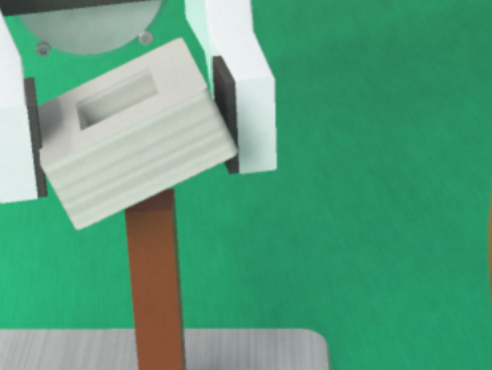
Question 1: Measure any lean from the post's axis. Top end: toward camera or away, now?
away
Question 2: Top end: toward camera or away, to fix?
toward
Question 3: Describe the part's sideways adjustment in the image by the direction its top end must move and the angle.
Right, 20.9°
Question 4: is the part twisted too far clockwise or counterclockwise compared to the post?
counterclockwise
